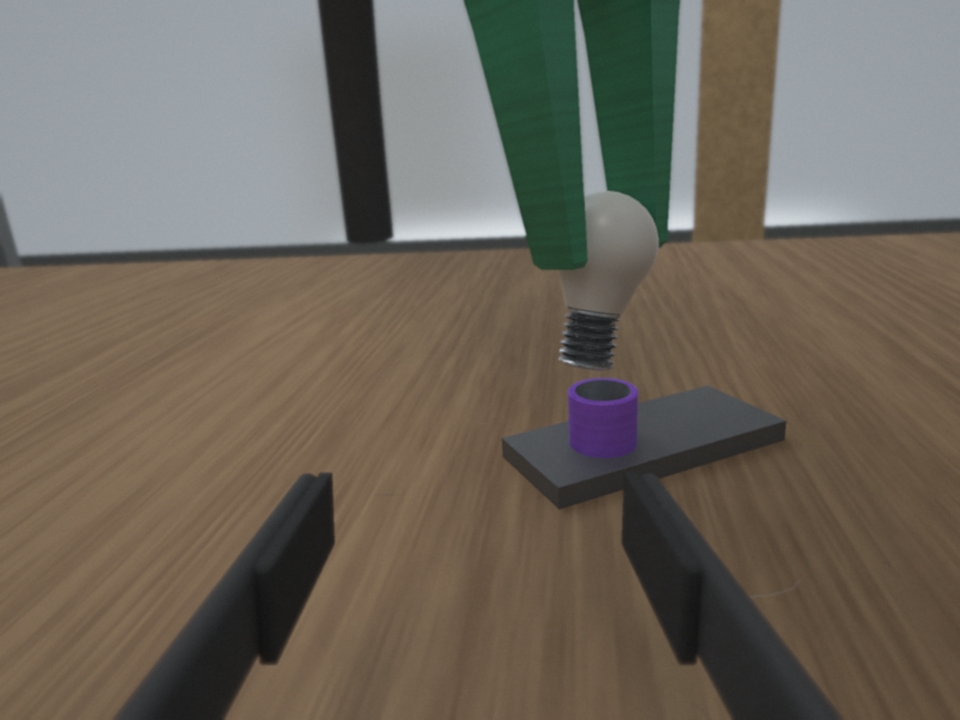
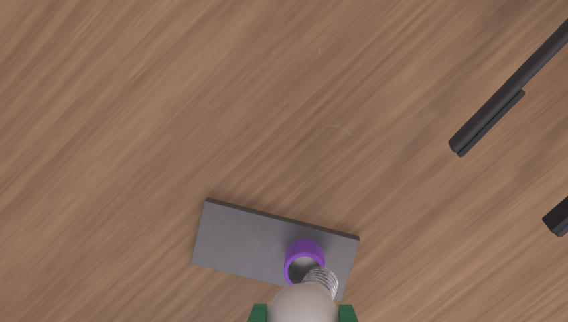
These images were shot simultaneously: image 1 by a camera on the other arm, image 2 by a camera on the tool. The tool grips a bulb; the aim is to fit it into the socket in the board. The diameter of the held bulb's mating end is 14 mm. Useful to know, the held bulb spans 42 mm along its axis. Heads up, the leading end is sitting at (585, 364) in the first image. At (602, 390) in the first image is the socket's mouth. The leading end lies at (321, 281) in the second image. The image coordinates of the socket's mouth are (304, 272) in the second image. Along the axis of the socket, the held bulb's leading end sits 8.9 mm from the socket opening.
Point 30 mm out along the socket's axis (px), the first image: (602, 276)
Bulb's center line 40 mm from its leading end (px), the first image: (611, 202)
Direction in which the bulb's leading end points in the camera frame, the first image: [-0.13, 0.98, 0.16]
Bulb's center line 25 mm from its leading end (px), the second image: (306, 313)
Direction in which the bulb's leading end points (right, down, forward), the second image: [0.29, -0.22, 0.93]
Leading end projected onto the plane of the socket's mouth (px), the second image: (320, 271)
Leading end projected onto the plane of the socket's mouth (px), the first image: (585, 398)
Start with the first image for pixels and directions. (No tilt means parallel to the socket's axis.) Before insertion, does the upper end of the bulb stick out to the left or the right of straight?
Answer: right
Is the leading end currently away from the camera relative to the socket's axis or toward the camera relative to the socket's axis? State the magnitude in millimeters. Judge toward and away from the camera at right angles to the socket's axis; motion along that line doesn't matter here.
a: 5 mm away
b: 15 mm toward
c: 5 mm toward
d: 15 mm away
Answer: c
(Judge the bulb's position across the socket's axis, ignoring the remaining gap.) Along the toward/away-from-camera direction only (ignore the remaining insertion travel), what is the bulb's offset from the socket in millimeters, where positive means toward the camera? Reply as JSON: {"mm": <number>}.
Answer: {"mm": 5}
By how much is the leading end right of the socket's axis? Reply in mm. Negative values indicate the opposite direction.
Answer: -4
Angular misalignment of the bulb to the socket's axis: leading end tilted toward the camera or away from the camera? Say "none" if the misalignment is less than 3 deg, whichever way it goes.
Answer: Toward
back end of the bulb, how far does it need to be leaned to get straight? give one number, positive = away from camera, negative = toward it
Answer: -12°
